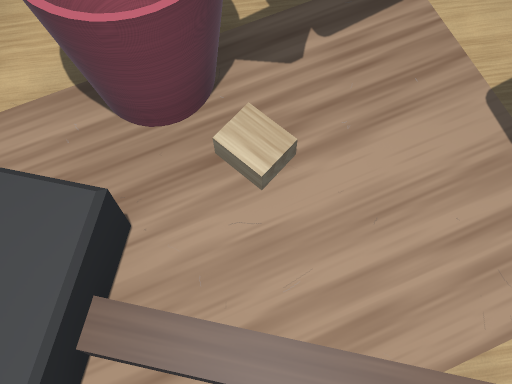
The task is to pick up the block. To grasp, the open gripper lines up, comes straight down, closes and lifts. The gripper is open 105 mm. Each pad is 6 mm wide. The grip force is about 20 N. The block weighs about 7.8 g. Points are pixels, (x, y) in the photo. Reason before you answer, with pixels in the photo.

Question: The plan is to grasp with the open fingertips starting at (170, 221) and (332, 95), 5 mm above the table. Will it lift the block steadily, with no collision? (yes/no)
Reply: Way in: clear.
The fingers overlap it by 11 mm from their tips.
Width at the pads: 26 mm
Once gripped, the pads press on it about 5° from head-on.
Weight: about 7.8 g
Center of mass: (255, 146), 3 mm horizontally from the middle of where it's gripped
The pads can hold that.
Answer: yes
